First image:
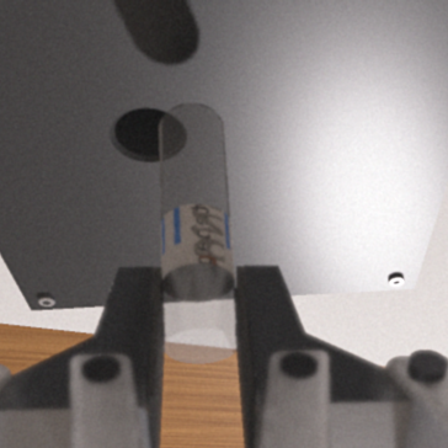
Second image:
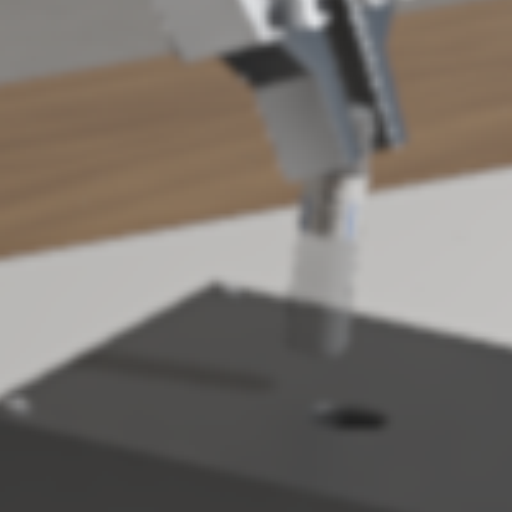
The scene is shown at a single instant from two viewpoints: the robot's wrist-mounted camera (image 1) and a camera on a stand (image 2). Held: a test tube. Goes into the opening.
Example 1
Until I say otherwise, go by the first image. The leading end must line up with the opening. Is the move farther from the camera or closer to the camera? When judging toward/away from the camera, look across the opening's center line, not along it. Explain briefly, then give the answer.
The first image: leading end at (191,124), opening at (148,136)
The second image: leading end at (314,347), opening at (347,417)
Let g be the gap along the axis, d the offset away from the first image's camera, and s the offset to the right in the first image
s ≈ 7.6 mm
In the first image it looks -2.4 mm out along the axis: 0.73 g + 0.68 d - 0.02 s = -2.4
In the second image it looks 11.4 mm out along the axis: 0.95 g - 0.14 d + 0.28 s = 11.4
Solving: g = 8.0 mm, d = -11.9 mm
=> farther

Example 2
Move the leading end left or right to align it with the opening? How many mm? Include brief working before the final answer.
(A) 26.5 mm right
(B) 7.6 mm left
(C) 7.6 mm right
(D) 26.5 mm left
Leading end at (191,124), opening at (148,136)
Gap along the axis ≈ 8.0 mm
Pushed straight in, it lands at (190,89)
Its miss has a component of 42.2 px right
Scale that way ≈ 5.57 px/mm
Offset = 42.2 / 5.57 = 7.6 mm
=> B

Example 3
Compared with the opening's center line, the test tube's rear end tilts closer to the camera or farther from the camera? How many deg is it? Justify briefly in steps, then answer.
Leading end at (191,124)
30 mm back along its center line: (198,273)
If it were straight, that would be at (194,273)
The difference has a component of 0.6 px farther from the camera
At about 3.67 px/mm, that's 0.6 / 3.67 = 0.2 mm
Its rear end leans asin(0.2 / 30) = 0° that way
=> 0°
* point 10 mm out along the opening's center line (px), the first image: (147,178)
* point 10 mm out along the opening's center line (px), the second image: (353,361)
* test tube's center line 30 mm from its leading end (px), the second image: (334,180)
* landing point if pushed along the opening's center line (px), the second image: (309,391)
